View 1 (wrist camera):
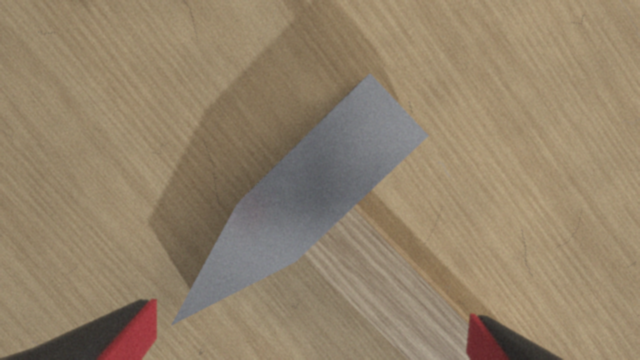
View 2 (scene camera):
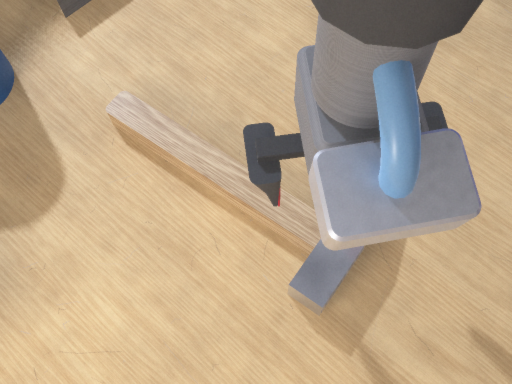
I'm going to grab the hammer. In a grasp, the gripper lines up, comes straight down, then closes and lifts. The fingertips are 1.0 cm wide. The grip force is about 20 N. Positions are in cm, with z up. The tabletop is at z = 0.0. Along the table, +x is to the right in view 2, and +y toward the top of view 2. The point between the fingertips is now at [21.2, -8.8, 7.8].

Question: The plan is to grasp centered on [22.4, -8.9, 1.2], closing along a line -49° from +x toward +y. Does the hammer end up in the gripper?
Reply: Yes.
